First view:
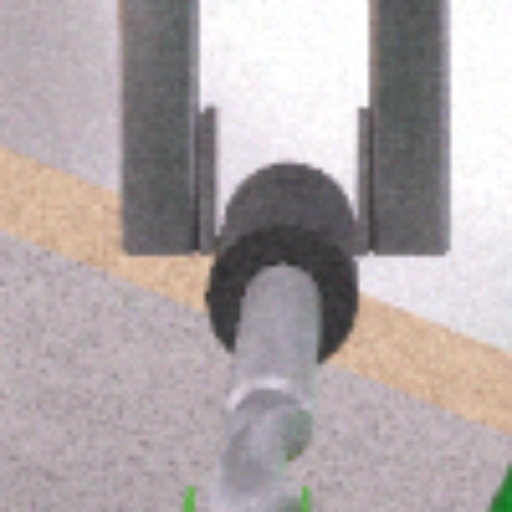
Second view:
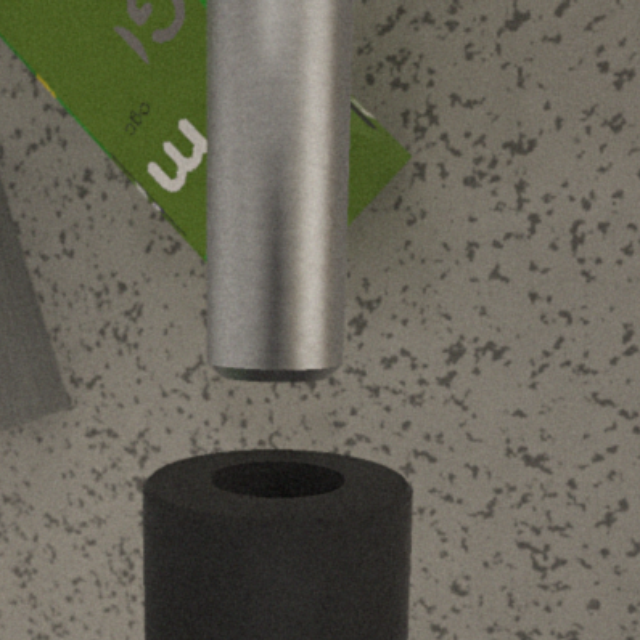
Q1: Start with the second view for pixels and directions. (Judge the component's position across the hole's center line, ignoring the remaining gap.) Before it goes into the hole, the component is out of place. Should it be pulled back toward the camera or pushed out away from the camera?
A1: Pushed out
